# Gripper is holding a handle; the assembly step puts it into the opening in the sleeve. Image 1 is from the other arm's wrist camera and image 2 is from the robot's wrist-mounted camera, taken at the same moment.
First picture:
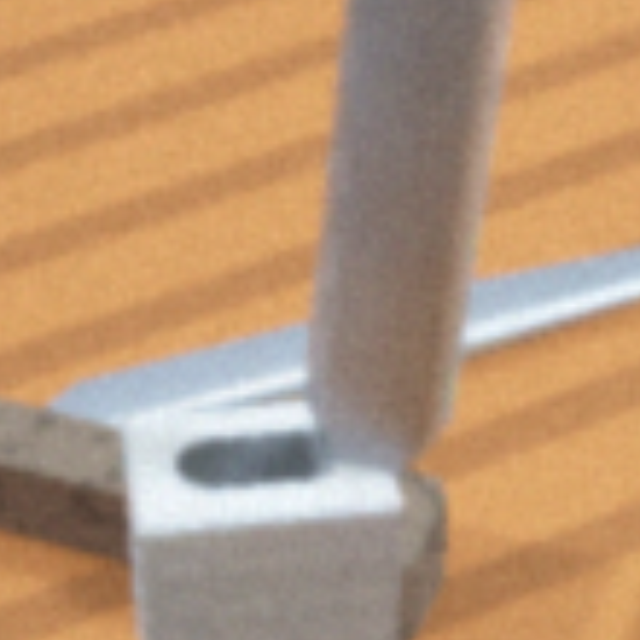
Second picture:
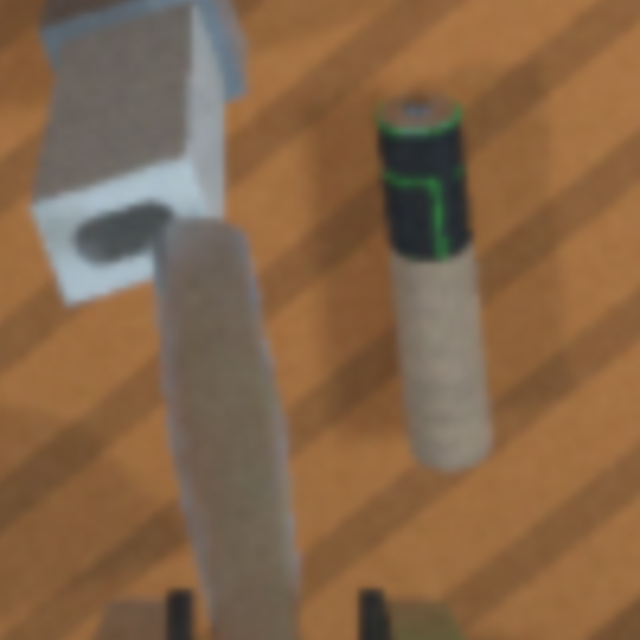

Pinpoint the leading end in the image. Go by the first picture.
(370, 456)
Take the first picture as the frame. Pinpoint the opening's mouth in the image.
(258, 459)
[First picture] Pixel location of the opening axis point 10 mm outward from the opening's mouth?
(254, 336)
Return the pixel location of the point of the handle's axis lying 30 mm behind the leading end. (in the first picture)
(424, 34)
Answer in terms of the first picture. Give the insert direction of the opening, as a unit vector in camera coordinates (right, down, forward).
[0.06, 0.75, 0.66]
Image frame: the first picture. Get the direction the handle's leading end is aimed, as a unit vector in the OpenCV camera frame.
[-0.05, 0.80, 0.60]
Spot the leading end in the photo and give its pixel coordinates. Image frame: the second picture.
(196, 229)
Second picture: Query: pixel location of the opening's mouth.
(126, 233)
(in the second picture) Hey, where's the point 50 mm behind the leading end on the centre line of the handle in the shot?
(239, 516)
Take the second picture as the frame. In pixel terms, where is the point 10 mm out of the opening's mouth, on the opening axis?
(120, 289)
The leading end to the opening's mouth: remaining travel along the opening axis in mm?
0.6 mm
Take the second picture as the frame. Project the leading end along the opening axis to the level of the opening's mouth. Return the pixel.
(196, 225)
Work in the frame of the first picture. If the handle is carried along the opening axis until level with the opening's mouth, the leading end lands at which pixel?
(370, 463)
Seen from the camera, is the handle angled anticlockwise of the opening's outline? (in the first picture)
No
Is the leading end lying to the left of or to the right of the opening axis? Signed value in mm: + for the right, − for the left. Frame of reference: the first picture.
7.1
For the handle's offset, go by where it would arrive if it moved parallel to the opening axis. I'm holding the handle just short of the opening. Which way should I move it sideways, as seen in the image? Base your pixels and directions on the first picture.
Left.
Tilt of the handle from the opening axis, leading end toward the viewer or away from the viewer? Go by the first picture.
toward
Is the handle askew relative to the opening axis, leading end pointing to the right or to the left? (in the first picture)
left
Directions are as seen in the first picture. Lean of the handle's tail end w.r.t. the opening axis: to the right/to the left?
right
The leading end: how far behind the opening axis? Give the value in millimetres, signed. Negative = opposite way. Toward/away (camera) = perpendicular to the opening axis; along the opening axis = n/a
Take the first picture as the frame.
-0.6
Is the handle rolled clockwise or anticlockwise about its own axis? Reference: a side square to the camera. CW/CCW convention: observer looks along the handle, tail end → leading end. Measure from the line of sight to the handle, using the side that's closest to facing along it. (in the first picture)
clockwise
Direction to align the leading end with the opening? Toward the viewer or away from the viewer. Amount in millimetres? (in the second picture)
away, 1.3 mm
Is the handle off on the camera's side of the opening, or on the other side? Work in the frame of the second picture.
the camera's side
